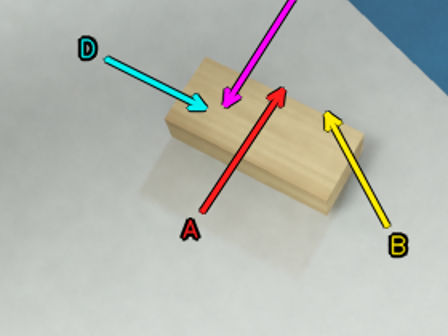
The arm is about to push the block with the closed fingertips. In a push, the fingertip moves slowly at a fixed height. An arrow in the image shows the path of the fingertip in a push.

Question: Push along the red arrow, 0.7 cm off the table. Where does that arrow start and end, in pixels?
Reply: From (202, 211) to (282, 90)

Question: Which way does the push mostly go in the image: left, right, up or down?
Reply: up

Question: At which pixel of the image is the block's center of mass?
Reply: (265, 135)

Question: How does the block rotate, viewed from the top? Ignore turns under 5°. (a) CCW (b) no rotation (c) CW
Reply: c
